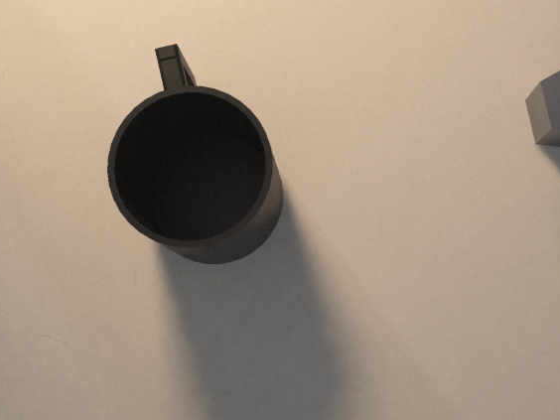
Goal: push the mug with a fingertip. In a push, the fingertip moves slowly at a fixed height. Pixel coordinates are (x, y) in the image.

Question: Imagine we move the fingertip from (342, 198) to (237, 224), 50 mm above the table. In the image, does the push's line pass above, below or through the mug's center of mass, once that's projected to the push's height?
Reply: Below it

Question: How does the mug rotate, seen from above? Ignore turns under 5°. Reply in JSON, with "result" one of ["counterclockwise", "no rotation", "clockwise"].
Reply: {"result": "clockwise"}
